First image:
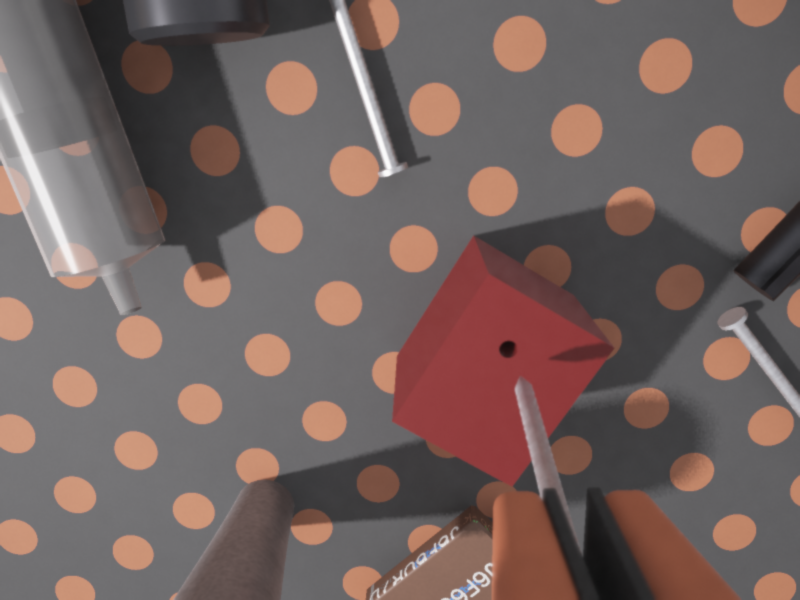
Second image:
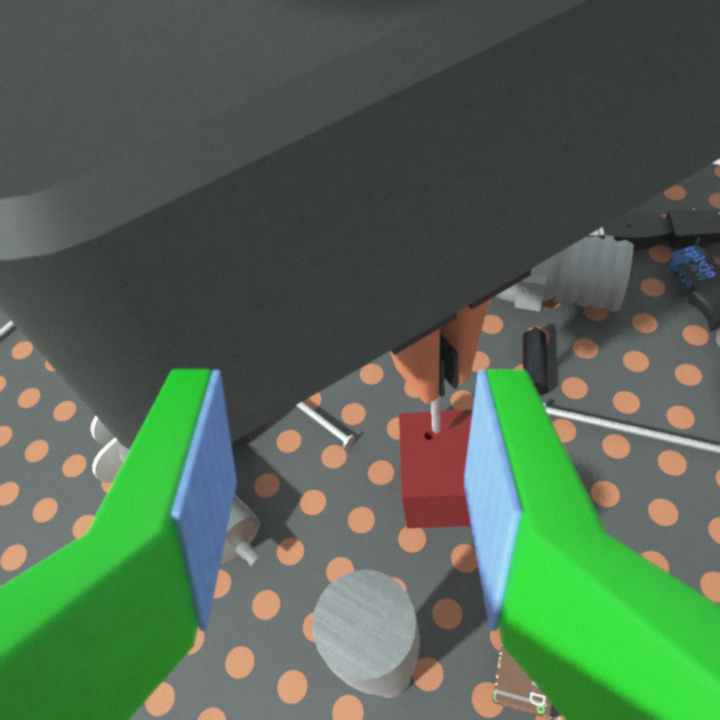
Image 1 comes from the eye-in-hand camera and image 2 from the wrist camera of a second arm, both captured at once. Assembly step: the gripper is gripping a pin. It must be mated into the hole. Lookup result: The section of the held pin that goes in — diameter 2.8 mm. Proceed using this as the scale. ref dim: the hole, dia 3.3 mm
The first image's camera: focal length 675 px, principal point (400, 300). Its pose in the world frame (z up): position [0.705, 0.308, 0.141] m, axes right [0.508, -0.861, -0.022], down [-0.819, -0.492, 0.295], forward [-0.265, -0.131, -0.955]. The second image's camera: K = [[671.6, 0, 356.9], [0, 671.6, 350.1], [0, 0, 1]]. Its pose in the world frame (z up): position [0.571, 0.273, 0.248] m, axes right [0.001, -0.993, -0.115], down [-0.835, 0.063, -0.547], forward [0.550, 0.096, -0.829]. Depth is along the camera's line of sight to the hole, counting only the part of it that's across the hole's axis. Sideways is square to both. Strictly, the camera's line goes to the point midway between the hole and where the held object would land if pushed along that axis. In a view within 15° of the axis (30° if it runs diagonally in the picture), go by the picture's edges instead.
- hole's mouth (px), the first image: (508, 349)
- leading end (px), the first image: (520, 377)
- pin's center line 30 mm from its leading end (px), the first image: (549, 484)
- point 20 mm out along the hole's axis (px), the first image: (526, 399)
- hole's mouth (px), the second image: (428, 435)
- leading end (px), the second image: (436, 433)
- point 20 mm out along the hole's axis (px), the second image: (426, 409)
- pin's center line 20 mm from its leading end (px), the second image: (435, 408)
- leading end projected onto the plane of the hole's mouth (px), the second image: (436, 440)
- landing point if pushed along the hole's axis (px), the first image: (516, 365)

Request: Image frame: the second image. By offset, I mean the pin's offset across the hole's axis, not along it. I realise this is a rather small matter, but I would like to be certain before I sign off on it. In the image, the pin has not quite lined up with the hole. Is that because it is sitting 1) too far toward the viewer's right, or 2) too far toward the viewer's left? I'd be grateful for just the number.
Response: 1

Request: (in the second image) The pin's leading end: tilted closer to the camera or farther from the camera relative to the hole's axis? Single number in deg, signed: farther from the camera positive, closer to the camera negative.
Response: 3

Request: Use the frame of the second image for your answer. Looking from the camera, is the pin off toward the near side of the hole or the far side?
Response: Near side

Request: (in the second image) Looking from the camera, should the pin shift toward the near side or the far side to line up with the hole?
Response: Far side

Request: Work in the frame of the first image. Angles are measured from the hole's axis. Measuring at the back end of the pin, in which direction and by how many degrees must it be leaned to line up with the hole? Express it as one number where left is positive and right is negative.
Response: -2°

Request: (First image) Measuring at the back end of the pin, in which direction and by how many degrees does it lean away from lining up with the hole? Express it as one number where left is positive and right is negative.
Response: +2°
